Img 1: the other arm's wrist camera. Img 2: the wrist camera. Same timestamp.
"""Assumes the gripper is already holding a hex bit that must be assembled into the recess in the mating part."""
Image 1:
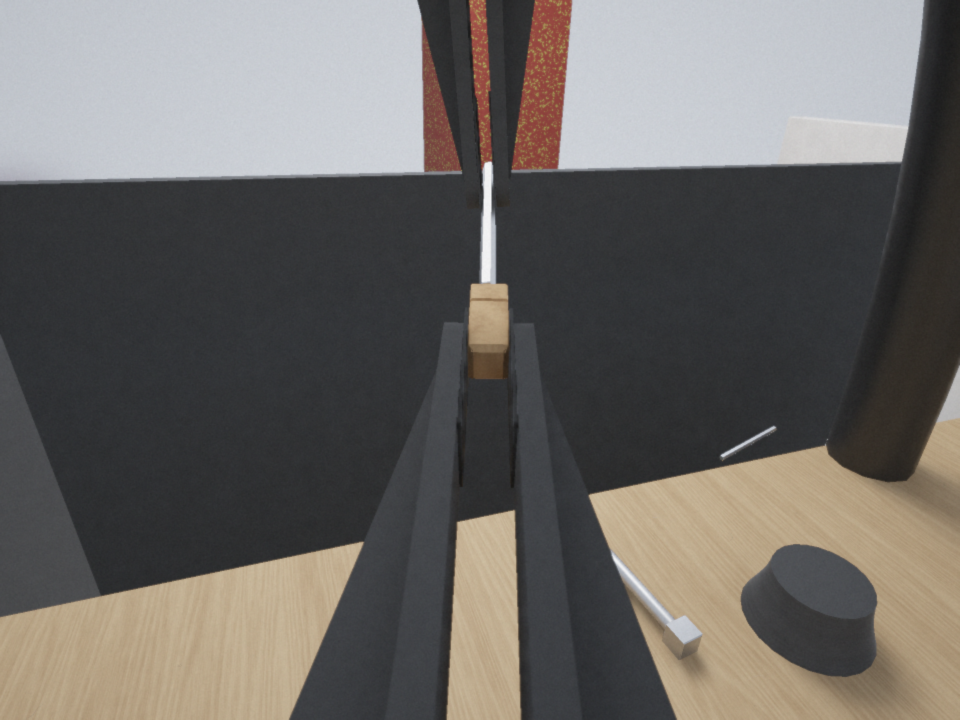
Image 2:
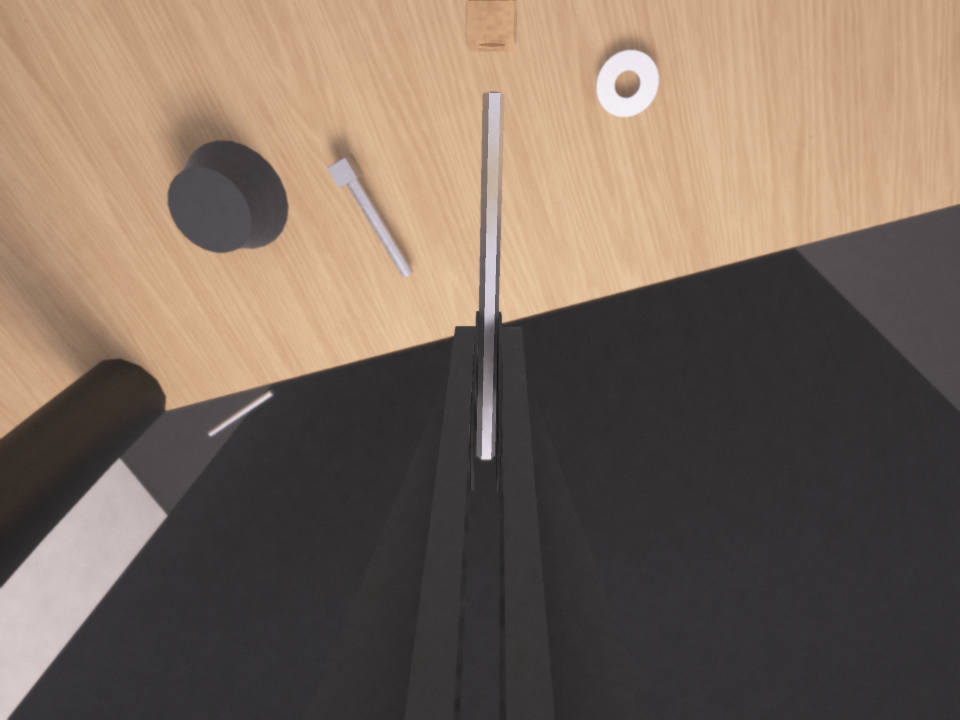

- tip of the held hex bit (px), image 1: [487, 287]
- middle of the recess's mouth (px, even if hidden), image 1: [489, 300]
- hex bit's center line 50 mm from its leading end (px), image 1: [488, 198]
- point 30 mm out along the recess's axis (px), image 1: [489, 240]
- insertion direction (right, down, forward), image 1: [-0.02, 0.64, -0.77]
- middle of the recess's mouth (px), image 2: [491, 46]
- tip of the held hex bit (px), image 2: [493, 93]
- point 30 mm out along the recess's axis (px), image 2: [488, 216]
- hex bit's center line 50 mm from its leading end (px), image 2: [487, 350]
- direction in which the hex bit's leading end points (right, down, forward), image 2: [0.02, -0.96, -0.28]
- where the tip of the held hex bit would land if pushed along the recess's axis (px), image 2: [494, 47]
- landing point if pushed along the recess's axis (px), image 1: [486, 305]
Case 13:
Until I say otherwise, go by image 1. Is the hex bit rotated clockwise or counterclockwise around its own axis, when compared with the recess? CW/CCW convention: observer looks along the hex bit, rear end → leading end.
counterclockwise
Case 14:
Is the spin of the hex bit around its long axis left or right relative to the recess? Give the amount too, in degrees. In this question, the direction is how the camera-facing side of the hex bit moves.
right, 19.4°
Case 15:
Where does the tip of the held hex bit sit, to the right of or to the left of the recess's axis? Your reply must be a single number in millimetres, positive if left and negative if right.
0
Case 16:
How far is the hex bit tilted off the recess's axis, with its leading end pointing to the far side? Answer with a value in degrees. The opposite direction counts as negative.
1.5
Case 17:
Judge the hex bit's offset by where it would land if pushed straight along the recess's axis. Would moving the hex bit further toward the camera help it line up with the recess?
Yes
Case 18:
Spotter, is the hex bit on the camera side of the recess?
No
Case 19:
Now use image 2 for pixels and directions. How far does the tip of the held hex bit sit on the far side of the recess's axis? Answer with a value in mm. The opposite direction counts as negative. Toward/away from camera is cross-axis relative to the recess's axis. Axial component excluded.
1
